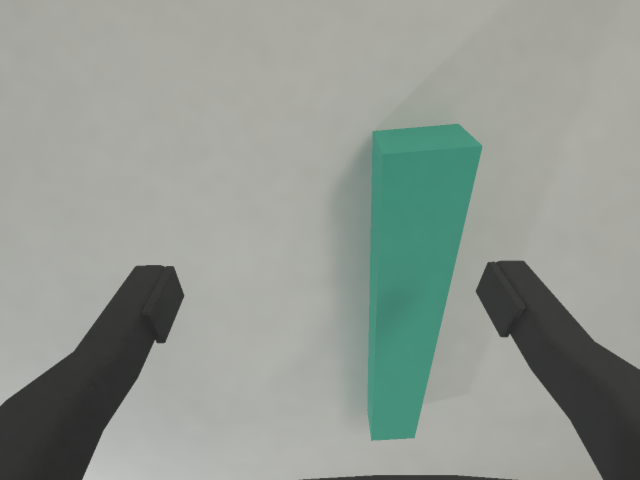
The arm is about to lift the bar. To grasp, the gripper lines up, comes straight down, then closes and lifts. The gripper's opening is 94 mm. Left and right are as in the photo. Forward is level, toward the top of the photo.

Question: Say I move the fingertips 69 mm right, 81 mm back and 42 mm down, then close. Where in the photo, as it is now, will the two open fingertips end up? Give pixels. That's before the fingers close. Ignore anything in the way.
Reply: [363, 327] and [527, 324]

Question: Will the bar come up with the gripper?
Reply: Yes.
